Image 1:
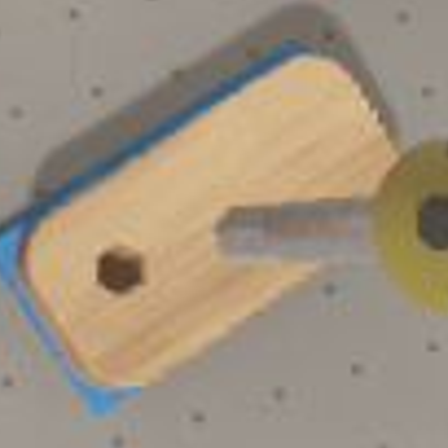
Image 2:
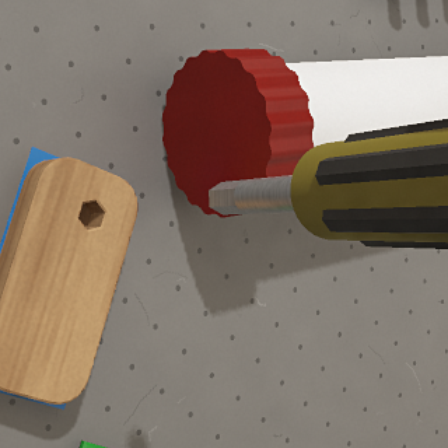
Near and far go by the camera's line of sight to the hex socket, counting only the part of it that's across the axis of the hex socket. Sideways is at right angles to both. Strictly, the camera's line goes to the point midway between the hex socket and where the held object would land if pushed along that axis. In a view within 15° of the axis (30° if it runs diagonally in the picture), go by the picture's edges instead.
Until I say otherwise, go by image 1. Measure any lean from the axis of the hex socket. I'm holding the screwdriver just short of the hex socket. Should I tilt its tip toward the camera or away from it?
Away from the camera.

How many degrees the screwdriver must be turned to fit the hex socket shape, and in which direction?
21° clockwise

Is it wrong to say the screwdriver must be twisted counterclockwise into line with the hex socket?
Yes

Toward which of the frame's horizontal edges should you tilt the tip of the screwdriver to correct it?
Toward the bottom edge

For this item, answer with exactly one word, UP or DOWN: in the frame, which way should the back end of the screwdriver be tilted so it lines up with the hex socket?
UP

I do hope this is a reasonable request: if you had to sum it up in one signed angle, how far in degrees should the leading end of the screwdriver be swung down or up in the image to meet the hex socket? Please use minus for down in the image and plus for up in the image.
-8°

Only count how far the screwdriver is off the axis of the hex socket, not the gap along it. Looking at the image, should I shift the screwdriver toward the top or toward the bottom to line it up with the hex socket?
Shift it toward the top of the image.

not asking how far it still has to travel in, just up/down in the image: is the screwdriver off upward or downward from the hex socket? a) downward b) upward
a

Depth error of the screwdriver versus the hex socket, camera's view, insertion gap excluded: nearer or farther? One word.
nearer

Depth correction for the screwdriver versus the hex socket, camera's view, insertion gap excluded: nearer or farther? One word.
farther
